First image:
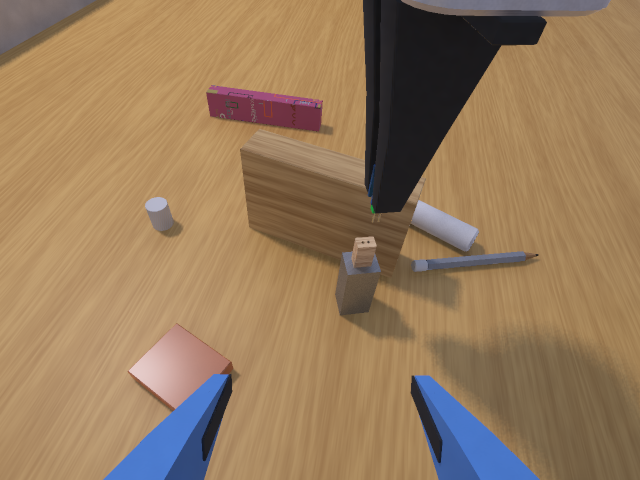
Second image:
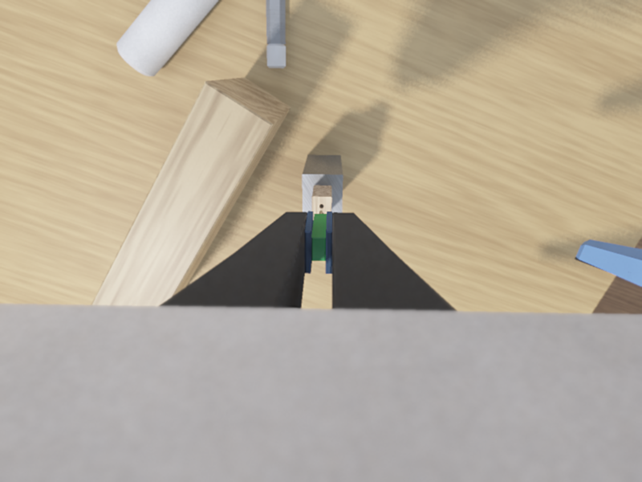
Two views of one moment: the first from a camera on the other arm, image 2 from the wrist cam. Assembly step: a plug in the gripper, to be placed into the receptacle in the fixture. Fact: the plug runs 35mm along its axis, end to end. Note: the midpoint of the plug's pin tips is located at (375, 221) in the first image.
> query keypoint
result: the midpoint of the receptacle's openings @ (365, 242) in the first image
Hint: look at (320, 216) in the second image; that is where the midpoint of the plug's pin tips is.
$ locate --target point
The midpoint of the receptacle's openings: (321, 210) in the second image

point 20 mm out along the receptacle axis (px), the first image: (371, 219)
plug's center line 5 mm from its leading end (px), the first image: (376, 215)
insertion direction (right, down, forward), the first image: [-0.06, 0.65, 0.75]
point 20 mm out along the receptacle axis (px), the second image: (320, 225)
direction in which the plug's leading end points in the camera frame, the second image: [0.02, -0.35, 0.94]
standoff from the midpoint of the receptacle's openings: 18.2 mm
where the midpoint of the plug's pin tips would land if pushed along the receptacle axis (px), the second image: (321, 203)
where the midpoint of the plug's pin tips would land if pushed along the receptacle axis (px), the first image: (370, 241)
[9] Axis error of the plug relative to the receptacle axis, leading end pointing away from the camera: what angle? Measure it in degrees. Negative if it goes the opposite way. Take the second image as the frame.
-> 0
